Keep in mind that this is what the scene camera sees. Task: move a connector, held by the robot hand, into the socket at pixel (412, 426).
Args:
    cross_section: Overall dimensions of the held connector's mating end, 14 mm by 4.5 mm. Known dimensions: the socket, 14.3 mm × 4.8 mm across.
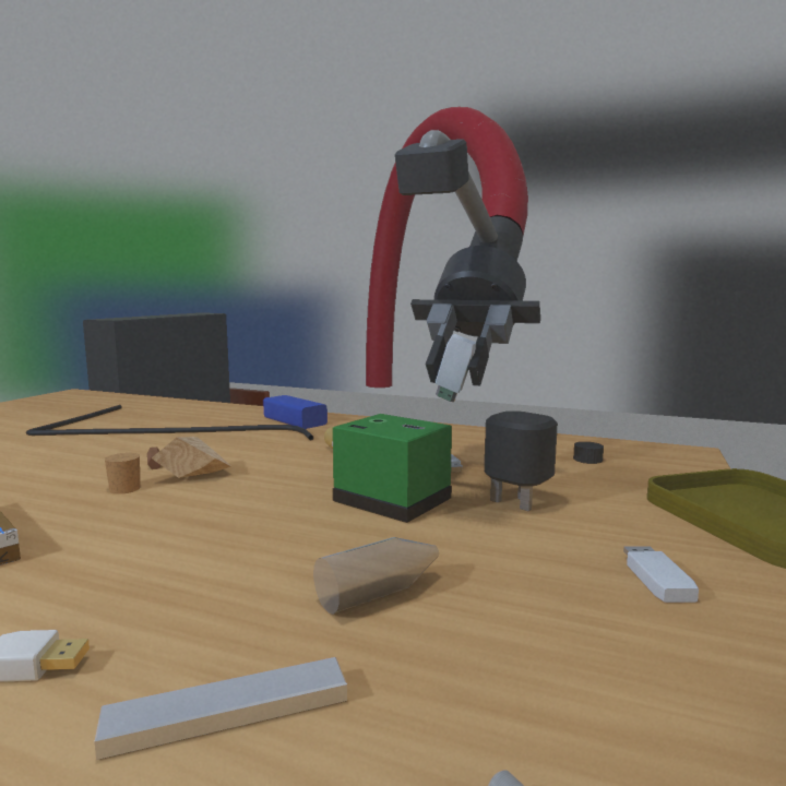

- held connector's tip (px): (444, 398)
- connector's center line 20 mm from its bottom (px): (452, 372)
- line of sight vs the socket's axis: 76.3 degrees
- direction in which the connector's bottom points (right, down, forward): [-0.24, 0.86, 0.45]
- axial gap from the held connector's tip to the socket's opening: 12.7 mm
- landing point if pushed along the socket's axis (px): (444, 416)
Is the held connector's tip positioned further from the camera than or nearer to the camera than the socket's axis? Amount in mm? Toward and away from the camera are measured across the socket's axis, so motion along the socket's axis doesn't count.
Can't tell exactly from this view: probably between 31.0 mm further and 44.0 mm further. A closer look or another angle would help.
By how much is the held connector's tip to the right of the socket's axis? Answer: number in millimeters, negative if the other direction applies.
20.9
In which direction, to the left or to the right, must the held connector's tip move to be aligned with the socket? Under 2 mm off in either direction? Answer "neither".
left
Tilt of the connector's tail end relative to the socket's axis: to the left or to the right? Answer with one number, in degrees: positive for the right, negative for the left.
14.5
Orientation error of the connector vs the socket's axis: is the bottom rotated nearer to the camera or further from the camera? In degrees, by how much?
16.5 degrees further
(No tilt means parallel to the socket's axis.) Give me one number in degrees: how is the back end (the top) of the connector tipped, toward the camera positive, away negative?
+16.5°
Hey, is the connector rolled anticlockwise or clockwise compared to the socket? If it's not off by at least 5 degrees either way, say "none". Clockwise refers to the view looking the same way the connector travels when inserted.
anticlockwise
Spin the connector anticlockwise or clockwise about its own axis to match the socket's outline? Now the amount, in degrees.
13.5 degrees clockwise
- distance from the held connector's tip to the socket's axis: 39.6 mm
